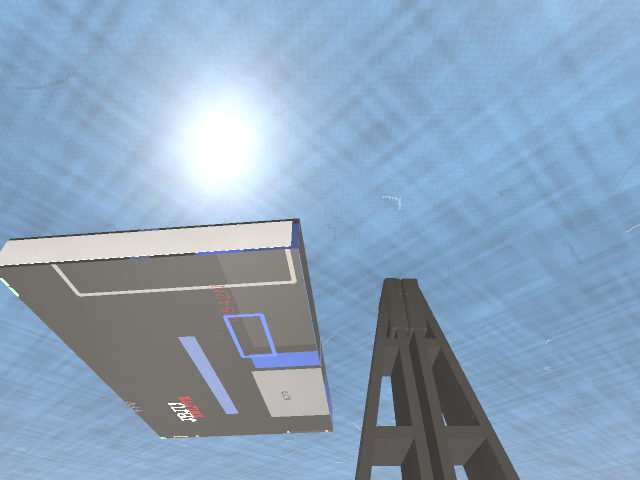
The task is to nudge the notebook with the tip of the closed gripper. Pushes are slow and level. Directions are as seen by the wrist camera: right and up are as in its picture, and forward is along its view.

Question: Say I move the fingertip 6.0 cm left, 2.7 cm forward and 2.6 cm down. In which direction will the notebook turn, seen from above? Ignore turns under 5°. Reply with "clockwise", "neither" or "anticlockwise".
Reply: neither
